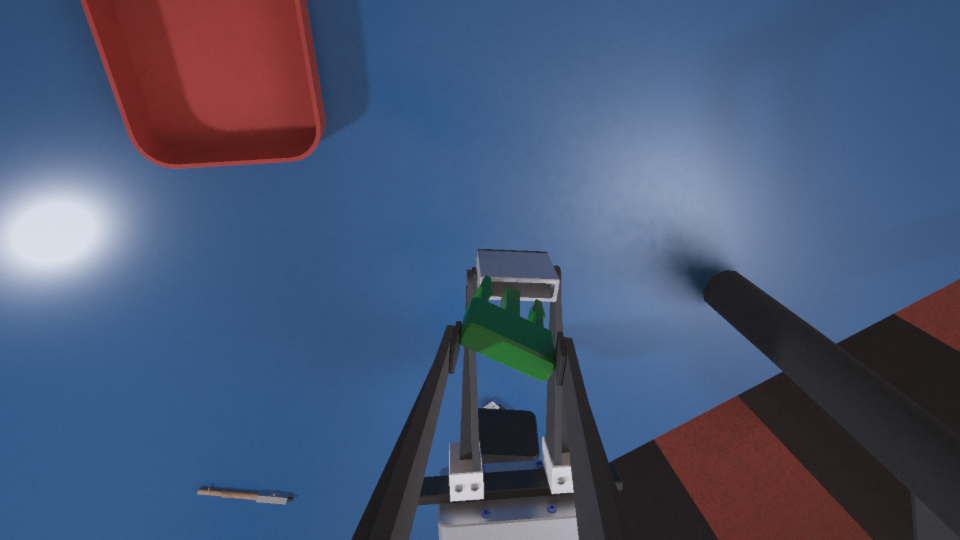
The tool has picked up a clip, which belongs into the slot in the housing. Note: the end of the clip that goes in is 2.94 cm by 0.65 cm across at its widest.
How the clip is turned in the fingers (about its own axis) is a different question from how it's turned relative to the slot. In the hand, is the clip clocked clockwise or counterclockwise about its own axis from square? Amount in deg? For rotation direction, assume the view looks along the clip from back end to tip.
clockwise, 21 degrees
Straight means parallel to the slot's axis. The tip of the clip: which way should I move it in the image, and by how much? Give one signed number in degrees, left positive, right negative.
6°
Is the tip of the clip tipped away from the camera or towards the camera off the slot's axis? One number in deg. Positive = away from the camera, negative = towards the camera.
8
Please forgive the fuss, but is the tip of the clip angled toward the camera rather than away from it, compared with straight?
No
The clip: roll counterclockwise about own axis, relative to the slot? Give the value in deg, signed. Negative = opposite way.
-21
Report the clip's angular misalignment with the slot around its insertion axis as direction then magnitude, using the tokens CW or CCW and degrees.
CW 21
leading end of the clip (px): [510, 294]
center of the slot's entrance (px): [519, 289]
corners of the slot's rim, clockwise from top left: [484, 281], [555, 283], [552, 298], [483, 296]
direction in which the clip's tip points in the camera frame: [0.08, -0.36, 0.93]
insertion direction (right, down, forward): [-0.06, -0.46, 0.89]
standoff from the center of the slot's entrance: 3.7 mm
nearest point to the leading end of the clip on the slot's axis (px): [520, 294]
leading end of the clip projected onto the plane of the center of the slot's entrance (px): [509, 290]
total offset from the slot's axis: 4.2 mm
